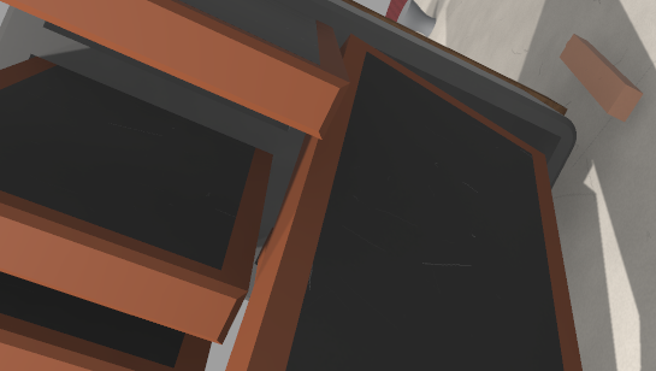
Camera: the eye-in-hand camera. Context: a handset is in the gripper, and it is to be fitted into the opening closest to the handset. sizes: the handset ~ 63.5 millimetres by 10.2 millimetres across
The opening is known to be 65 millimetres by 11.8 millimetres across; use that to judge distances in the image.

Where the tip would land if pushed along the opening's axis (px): [436, 101]
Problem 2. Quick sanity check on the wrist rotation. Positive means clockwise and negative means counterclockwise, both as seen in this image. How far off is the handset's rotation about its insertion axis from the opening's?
7°
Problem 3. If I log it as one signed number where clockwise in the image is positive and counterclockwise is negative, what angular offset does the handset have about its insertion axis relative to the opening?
7°
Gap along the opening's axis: 8.1 mm
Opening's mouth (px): [457, 110]
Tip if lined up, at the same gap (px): [463, 116]
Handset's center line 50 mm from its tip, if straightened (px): [489, 162]
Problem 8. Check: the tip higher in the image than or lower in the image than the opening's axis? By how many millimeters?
Higher, 2.8 mm
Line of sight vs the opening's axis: 18°
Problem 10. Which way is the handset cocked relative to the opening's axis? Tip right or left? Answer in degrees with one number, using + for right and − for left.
+12
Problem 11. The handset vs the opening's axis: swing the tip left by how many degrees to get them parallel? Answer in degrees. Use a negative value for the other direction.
+12
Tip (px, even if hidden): [441, 107]
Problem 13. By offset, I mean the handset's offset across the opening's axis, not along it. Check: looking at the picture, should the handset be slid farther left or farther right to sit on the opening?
Farther right
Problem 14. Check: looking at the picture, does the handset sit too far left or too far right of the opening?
Too far left
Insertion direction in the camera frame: [-0.19, -0.19, 0.96]
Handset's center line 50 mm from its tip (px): [435, 238]
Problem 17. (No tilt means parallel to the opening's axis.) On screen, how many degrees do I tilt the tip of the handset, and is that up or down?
20°, down
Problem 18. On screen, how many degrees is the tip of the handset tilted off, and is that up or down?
20°, up
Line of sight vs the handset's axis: 33°
